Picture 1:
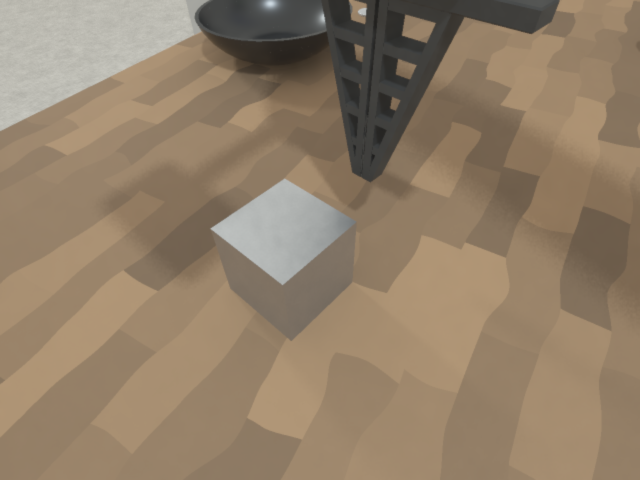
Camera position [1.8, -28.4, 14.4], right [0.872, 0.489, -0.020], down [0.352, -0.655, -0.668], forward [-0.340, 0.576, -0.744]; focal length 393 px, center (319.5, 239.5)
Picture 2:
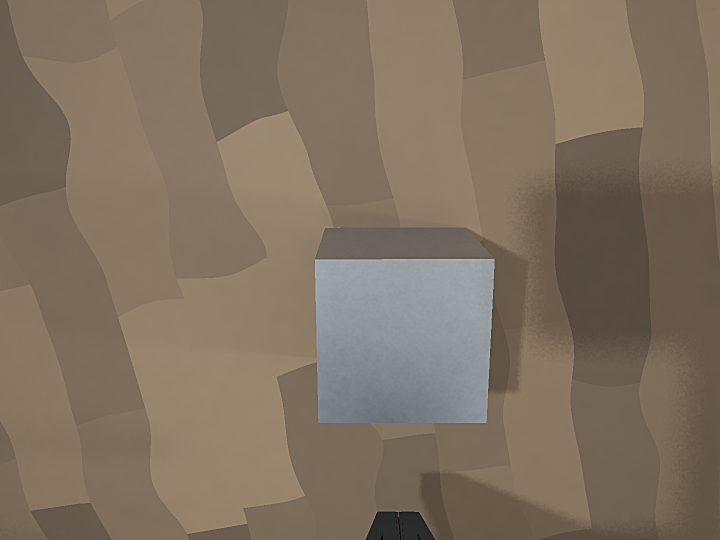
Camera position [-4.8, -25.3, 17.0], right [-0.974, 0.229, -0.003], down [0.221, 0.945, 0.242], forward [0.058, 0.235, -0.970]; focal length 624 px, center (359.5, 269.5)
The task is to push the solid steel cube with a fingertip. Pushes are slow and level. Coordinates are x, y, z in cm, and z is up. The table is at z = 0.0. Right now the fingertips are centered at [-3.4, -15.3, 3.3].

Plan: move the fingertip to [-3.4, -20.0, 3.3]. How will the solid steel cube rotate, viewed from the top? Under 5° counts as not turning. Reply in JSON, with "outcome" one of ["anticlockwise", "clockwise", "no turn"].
{"outcome": "clockwise"}

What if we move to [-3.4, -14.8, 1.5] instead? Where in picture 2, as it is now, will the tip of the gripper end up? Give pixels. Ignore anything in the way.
[397, 497]

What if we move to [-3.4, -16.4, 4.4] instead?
[391, 518]

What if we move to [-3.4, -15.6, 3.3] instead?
[395, 515]

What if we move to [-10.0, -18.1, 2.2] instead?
[629, 350]
